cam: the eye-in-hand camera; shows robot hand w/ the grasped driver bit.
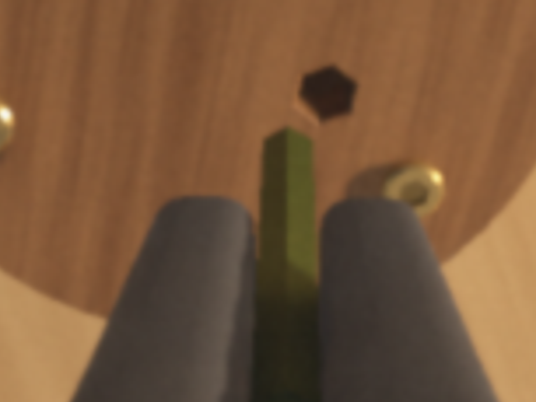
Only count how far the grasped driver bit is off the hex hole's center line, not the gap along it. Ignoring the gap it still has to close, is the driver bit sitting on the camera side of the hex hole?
Yes

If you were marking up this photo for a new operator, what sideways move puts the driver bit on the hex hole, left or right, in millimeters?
Right, 3.6 mm

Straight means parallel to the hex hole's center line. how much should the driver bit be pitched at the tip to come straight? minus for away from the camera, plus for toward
+7°

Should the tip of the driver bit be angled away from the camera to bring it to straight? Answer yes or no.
no

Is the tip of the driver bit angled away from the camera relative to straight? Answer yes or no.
yes

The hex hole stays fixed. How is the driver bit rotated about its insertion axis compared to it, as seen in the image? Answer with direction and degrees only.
counterclockwise 11 degrees

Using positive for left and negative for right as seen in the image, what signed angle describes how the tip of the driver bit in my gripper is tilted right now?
-3°

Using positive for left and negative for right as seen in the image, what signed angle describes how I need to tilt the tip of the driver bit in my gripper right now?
3°

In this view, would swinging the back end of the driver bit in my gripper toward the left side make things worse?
Yes
